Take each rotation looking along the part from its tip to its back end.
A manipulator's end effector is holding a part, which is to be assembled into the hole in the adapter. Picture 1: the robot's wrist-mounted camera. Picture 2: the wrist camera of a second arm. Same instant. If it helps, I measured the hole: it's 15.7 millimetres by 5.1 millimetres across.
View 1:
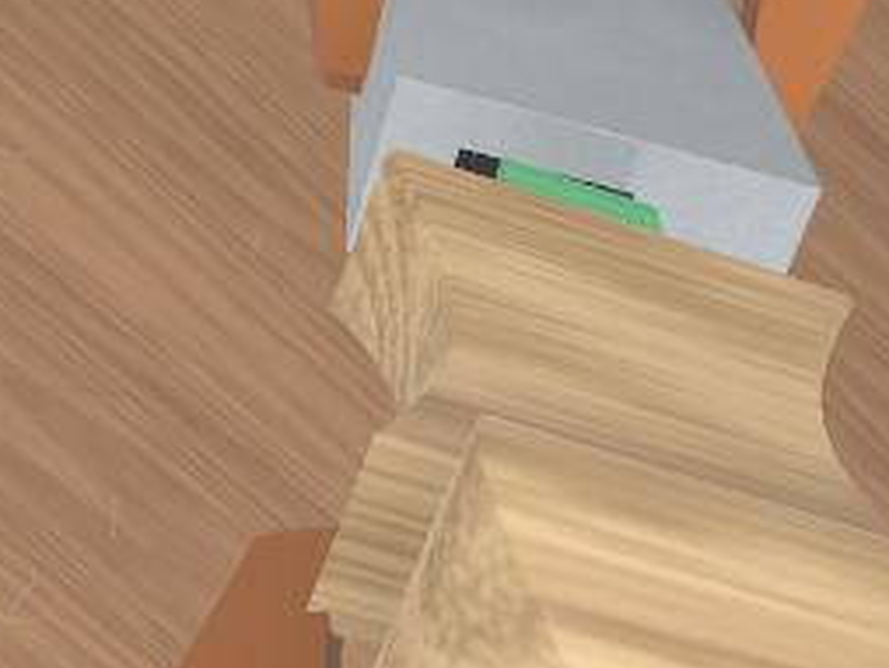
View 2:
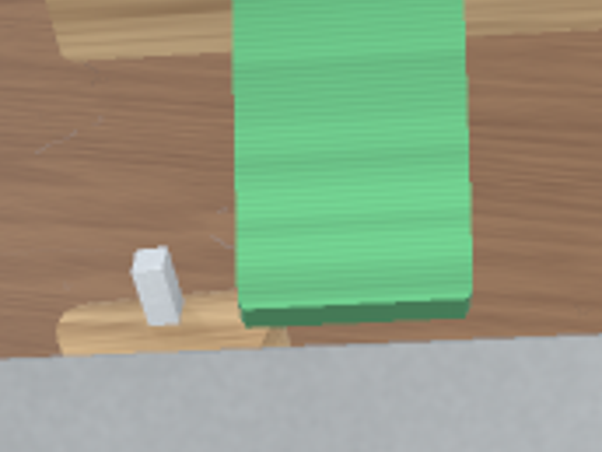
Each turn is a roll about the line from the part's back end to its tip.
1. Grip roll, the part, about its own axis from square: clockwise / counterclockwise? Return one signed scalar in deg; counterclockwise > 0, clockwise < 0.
24
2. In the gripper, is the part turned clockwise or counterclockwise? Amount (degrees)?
counterclockwise, 24°
